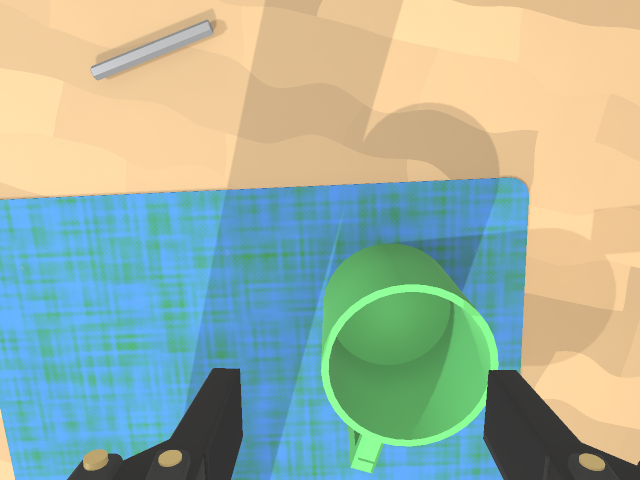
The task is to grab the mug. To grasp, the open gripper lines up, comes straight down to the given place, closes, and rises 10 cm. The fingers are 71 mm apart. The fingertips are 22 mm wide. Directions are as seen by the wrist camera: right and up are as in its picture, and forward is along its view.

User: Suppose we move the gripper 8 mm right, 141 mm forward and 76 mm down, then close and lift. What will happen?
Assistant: A finger catches its edge, and pushes it aside.
